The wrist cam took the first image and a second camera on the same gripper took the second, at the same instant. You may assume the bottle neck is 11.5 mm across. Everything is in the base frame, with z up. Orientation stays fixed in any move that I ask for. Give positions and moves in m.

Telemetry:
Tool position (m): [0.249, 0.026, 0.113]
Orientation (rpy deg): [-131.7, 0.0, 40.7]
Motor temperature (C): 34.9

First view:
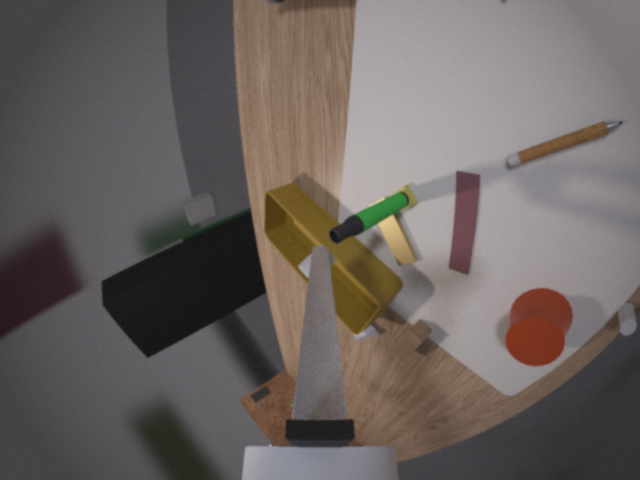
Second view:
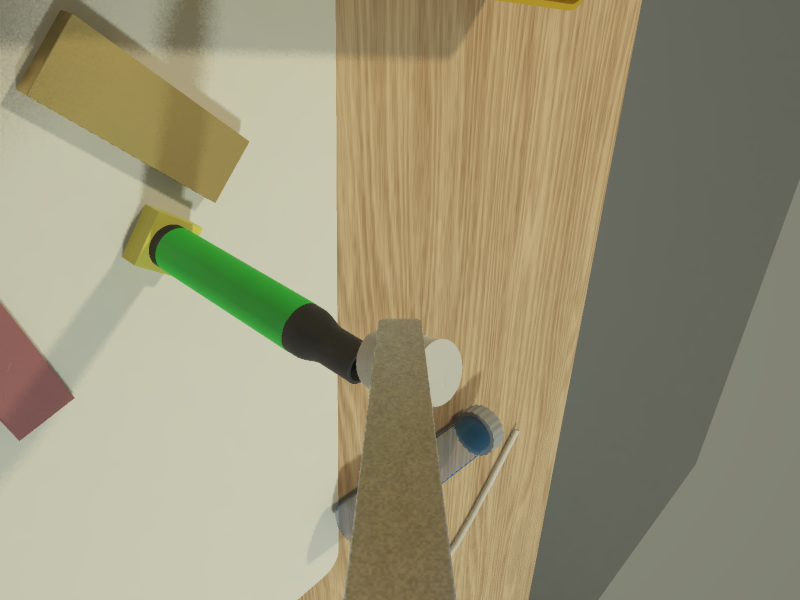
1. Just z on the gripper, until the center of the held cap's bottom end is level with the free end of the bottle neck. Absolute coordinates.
[0.249, 0.026, 0.104]
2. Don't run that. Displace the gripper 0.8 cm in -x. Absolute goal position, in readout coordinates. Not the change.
[0.241, 0.026, 0.113]
